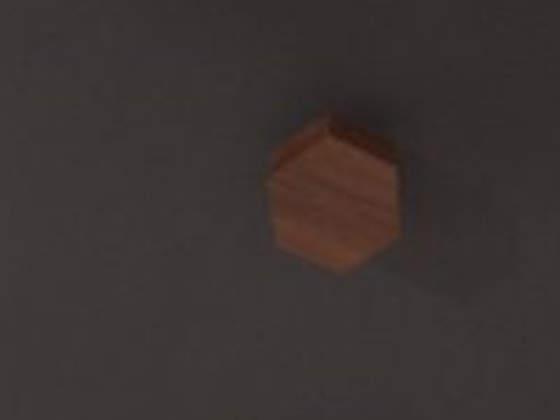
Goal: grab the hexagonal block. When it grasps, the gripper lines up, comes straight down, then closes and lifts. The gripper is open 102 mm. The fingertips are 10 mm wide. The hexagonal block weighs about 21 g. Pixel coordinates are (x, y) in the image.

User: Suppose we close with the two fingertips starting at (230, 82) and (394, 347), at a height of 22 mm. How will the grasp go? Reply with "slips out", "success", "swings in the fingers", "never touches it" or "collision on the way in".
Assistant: success
